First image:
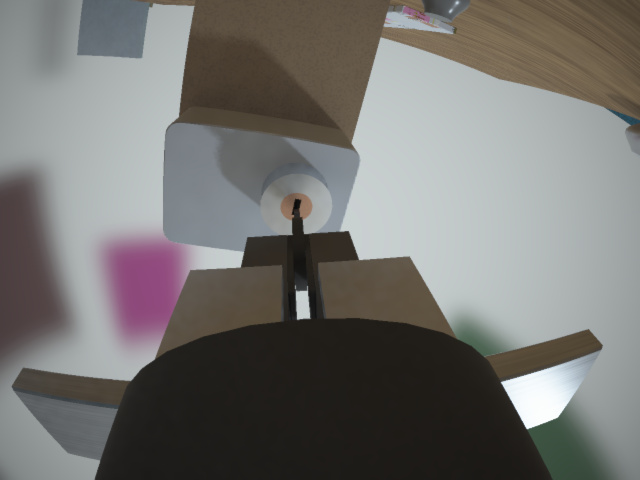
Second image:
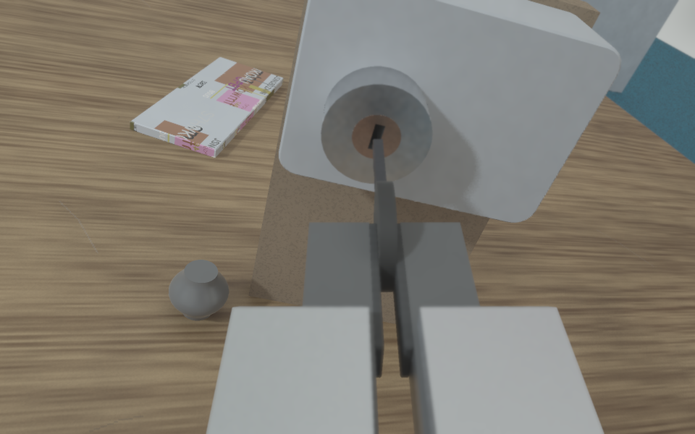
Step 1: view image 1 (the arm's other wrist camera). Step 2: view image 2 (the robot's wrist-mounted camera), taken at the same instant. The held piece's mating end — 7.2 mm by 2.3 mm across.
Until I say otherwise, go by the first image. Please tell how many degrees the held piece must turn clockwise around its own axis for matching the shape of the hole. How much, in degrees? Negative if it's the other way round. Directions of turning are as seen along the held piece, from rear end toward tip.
14.1

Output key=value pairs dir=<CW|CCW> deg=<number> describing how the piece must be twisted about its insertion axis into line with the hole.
dir=CW deg=14.1

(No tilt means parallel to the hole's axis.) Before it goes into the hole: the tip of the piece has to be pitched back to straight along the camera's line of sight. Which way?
Toward the lens

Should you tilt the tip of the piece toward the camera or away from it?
toward
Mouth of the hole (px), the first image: (296, 207)
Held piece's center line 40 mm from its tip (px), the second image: (385, 257)
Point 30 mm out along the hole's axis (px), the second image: (378, 202)
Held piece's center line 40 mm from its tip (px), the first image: (299, 263)
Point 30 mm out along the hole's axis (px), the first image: (301, 248)
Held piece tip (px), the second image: (377, 144)
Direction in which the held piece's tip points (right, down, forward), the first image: [-0.08, -0.45, 0.89]

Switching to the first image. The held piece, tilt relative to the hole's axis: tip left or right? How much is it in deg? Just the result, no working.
Right, 1.3°
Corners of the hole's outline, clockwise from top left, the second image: (375, 123), (385, 126), (377, 150), (367, 148)
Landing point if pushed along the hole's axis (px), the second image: (376, 137)
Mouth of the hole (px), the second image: (376, 137)
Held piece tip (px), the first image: (296, 211)
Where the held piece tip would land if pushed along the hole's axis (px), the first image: (296, 207)

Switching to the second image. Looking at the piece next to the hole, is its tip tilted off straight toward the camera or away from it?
Its tip is tilted off toward the camera.

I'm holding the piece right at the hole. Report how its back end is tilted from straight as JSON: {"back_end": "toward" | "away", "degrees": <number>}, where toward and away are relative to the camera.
{"back_end": "away", "degrees": 5.8}
